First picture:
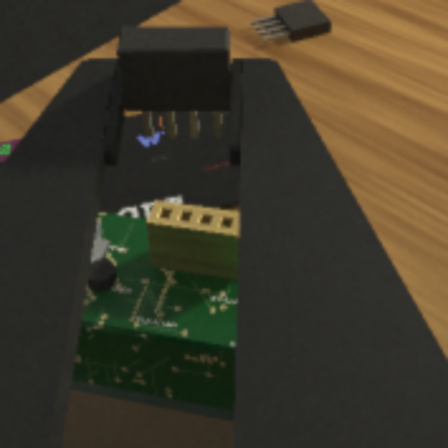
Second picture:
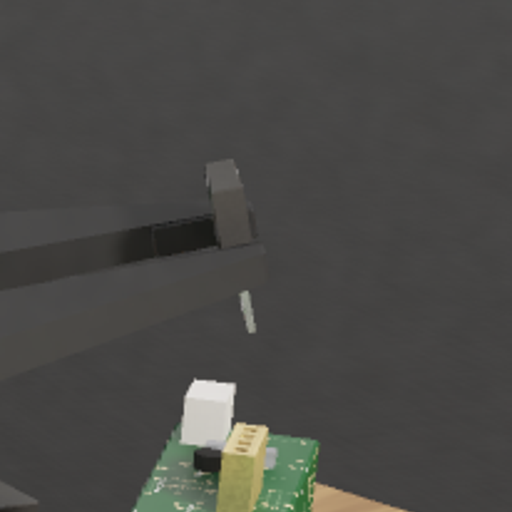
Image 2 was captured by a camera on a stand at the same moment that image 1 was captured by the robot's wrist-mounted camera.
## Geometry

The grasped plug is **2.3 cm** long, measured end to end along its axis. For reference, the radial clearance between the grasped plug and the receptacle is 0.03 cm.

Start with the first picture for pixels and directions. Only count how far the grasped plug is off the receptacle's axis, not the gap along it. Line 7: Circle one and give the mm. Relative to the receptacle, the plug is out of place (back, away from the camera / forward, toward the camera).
Forward, toward the camera, 1.4 mm
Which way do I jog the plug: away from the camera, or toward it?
away
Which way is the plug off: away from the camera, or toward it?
toward
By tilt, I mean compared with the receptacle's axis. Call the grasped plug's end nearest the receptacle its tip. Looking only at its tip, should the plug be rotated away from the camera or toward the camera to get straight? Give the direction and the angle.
Toward the camera, 16°
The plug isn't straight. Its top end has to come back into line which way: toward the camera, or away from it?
away
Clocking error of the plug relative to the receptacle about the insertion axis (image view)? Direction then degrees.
CCW 13 deg
